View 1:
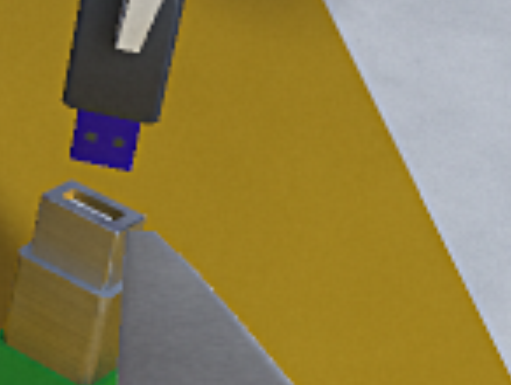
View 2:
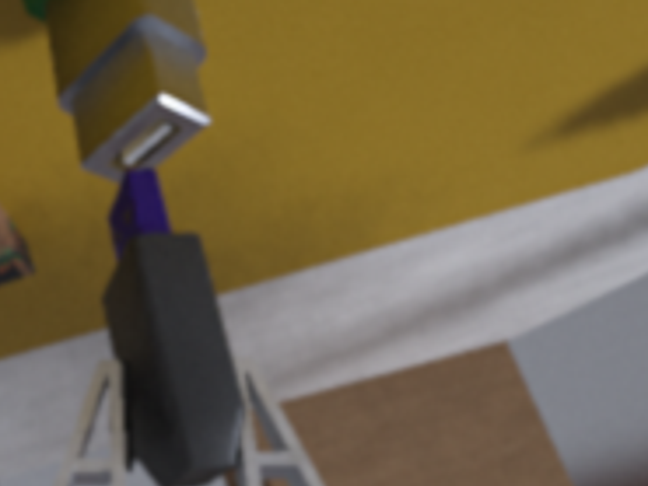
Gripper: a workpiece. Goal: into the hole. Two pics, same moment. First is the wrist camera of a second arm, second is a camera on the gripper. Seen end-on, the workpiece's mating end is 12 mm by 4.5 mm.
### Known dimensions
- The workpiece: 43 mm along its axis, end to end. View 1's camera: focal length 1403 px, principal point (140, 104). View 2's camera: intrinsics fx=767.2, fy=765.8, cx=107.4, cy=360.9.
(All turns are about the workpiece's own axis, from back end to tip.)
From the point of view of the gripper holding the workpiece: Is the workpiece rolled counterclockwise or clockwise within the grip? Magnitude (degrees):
13° clockwise

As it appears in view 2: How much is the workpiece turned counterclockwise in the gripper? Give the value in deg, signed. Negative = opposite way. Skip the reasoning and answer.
-13

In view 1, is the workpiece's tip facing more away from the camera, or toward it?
Away

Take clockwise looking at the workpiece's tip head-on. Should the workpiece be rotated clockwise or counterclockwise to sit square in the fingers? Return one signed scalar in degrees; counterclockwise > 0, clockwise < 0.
-13
